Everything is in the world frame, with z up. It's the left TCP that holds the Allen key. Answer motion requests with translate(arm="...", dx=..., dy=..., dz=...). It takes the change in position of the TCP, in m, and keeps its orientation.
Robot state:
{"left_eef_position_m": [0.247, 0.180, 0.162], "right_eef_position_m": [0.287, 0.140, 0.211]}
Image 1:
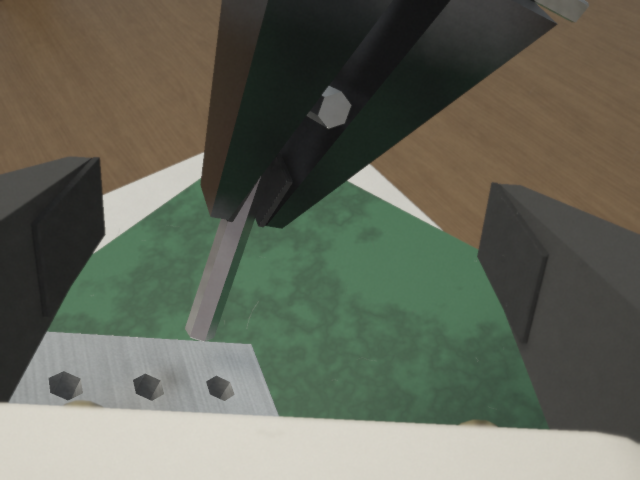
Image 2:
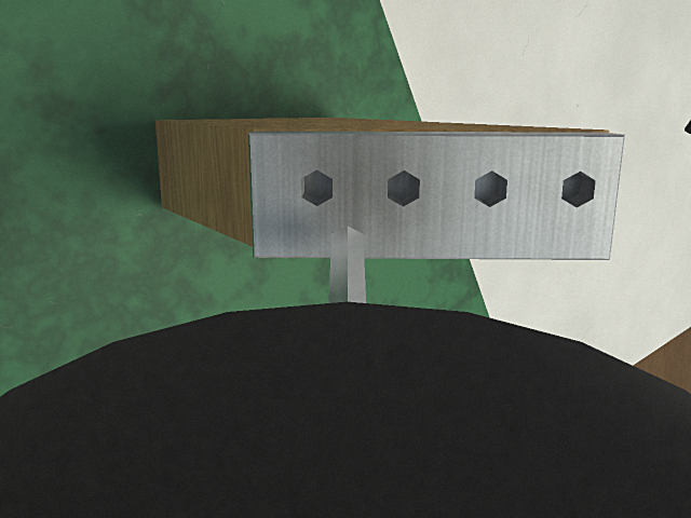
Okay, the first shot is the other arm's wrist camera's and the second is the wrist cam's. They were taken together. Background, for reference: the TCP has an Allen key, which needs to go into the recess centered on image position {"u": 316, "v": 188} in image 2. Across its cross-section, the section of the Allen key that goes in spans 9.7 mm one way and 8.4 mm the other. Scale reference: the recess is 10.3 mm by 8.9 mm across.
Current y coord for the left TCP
0.180
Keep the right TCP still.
translate(arm="right", dx=0.000, dy=0.000, dz=0.000)
